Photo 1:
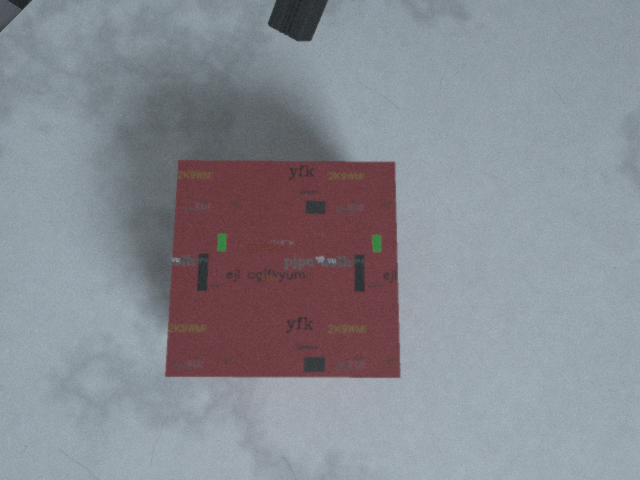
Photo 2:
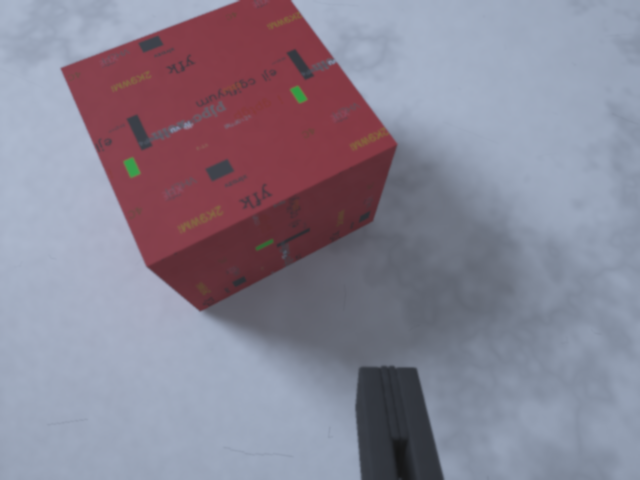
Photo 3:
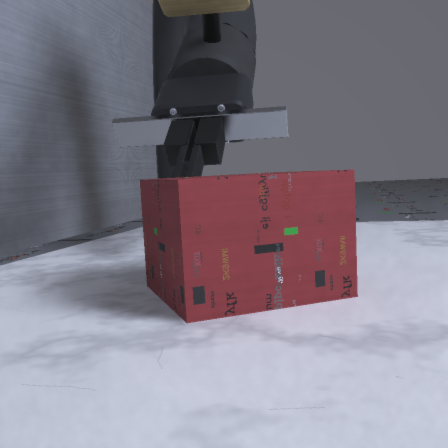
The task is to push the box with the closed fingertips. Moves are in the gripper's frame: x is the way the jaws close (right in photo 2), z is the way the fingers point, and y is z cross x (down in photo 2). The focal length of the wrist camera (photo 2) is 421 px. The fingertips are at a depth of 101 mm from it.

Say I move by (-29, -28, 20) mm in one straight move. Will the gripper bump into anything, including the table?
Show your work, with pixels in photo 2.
Path of the gripper's tip: (384, 386) to (264, 241)
Height above the table: 46 mm to 56 mm
Nothing is in the way.
Answer: No.

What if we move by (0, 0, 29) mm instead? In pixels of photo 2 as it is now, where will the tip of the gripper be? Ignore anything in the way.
(371, 306)

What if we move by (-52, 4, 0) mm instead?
(171, 396)

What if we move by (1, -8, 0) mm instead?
(392, 362)
